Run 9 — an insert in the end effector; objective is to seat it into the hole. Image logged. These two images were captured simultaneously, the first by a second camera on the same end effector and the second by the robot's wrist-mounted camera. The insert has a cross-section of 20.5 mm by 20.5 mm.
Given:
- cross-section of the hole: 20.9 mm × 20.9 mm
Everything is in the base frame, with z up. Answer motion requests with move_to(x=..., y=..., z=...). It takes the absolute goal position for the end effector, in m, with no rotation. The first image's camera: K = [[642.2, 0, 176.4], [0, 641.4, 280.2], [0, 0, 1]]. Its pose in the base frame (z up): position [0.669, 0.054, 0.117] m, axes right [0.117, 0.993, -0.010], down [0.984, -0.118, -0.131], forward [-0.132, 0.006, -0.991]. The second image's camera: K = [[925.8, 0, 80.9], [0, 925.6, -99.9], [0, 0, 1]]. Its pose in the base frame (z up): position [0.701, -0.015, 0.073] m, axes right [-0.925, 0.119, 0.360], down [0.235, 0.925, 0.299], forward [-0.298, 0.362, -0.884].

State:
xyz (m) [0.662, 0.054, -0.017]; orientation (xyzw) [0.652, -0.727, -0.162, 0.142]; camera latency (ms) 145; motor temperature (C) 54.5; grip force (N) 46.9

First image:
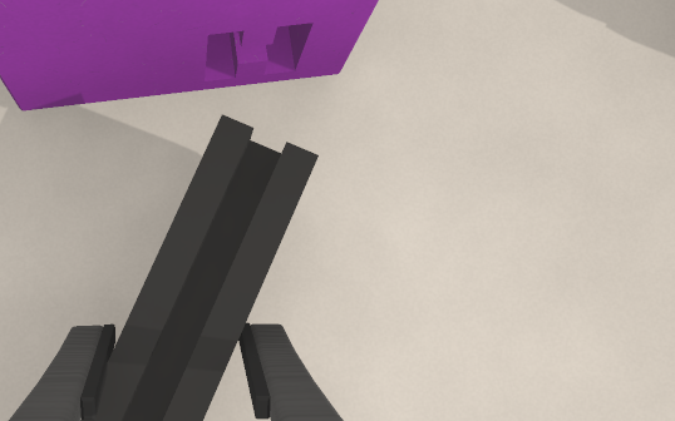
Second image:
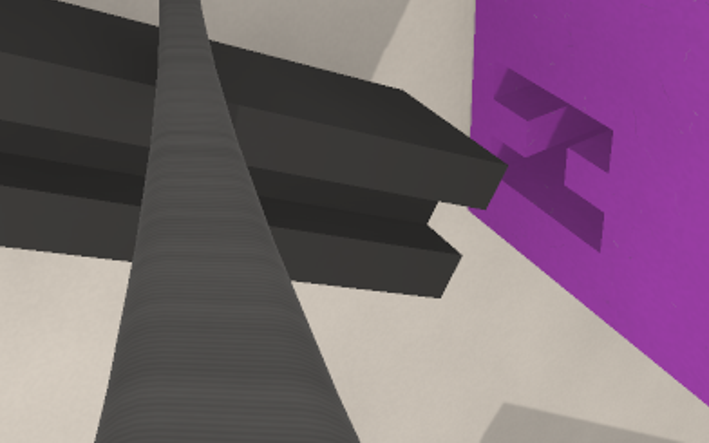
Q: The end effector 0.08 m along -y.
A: move_to(x=0.662, y=-0.026, z=-0.017)

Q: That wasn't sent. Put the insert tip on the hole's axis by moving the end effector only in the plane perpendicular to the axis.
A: move_to(x=0.662, y=0.055, z=-0.015)
